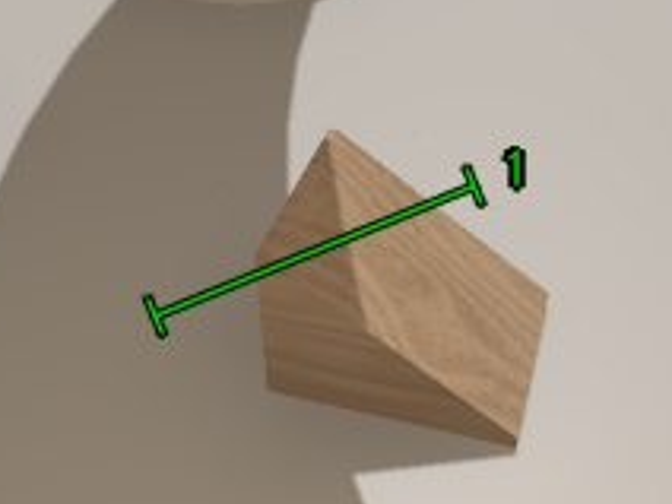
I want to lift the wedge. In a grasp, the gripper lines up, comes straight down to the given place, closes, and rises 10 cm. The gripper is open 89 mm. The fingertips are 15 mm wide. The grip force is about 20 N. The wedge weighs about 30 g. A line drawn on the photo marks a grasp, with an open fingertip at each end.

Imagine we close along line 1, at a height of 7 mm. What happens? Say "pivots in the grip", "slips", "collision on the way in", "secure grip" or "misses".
slips
